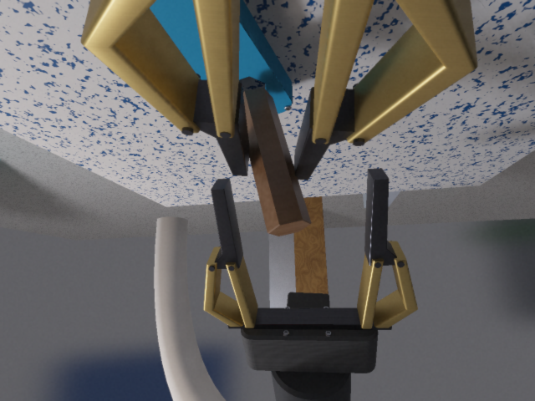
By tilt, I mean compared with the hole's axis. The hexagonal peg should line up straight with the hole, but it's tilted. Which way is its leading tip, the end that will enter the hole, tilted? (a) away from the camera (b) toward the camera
a
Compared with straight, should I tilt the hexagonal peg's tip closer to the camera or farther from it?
Closer to the camera.
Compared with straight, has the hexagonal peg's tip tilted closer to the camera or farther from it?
Farther from the camera.
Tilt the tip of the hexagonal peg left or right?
Right
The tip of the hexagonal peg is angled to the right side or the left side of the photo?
It is angled to the left side.
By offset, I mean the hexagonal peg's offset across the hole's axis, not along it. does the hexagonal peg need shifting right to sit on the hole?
no
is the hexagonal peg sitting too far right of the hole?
yes
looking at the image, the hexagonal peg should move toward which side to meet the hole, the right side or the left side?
the left side
